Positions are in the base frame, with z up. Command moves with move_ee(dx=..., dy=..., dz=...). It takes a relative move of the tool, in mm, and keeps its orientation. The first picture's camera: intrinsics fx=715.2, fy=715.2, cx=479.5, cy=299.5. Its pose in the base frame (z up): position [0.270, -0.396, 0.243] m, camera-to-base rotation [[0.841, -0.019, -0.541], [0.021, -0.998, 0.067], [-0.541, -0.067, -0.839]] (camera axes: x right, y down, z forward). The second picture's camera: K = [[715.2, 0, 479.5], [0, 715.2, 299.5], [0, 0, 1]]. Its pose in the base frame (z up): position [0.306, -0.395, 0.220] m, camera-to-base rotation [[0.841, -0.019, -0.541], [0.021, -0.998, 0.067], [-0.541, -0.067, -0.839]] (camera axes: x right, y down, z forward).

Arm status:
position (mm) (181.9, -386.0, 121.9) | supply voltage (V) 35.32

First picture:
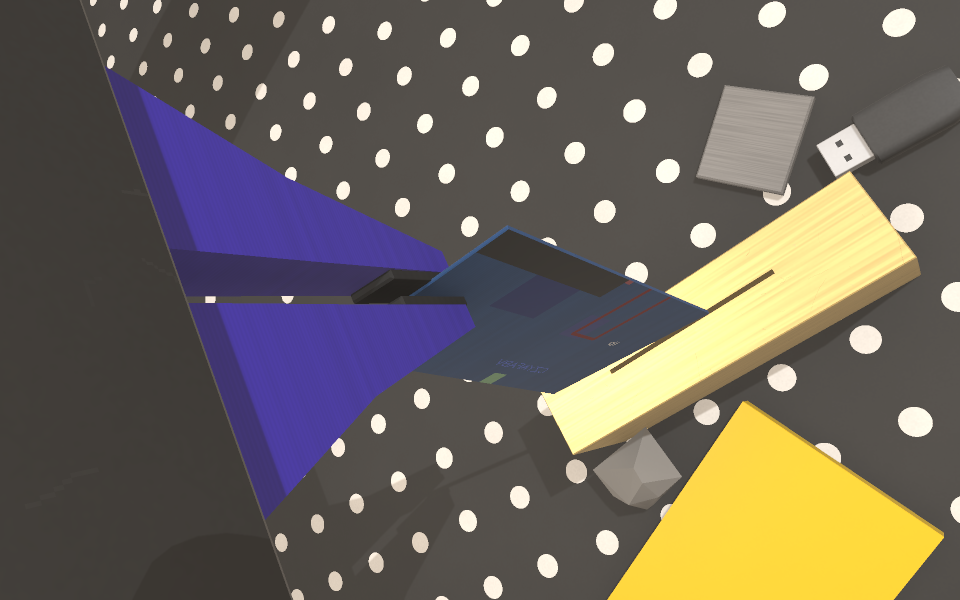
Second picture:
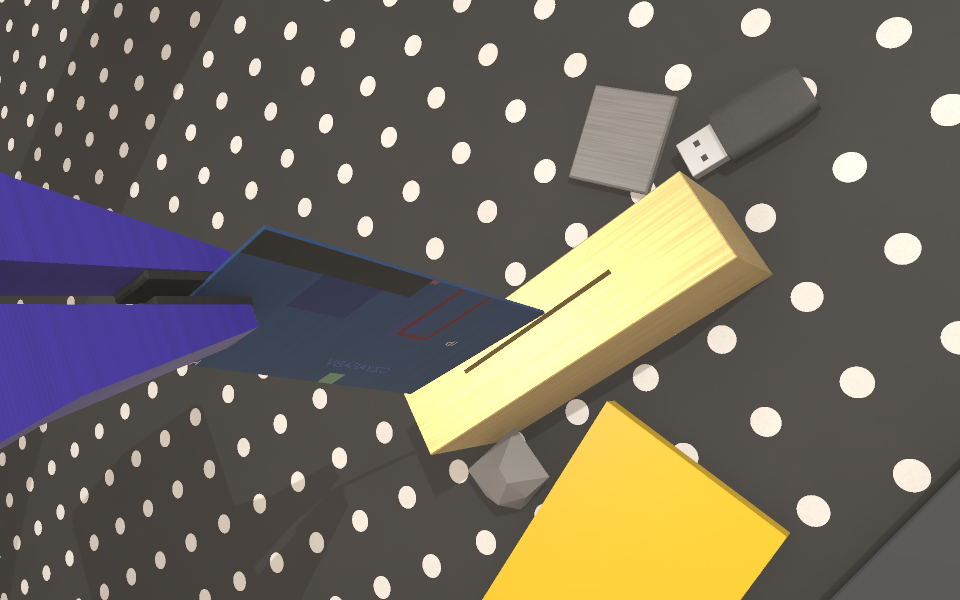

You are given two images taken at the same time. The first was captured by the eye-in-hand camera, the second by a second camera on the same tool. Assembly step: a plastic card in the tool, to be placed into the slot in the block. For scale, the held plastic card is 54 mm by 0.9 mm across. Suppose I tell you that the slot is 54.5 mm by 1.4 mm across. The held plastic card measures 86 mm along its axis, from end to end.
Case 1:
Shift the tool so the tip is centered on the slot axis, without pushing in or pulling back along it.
move_ee(dx=15.5, dy=9.1, dz=0.0)
